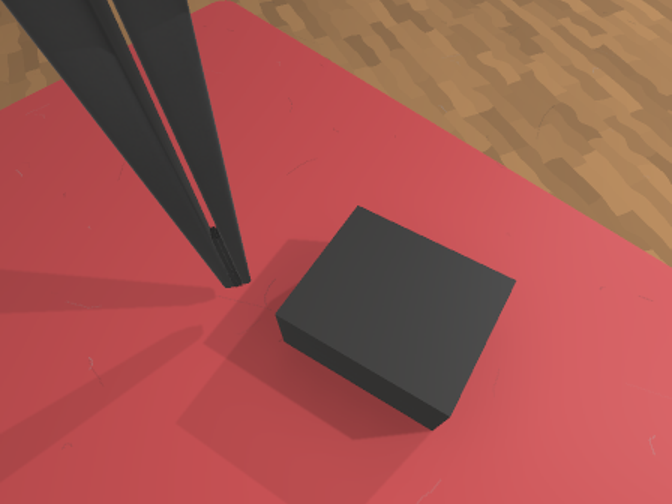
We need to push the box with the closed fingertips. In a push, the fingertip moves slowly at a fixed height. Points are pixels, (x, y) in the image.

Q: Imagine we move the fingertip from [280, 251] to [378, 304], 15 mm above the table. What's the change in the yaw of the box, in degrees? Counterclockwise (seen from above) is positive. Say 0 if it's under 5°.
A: 0
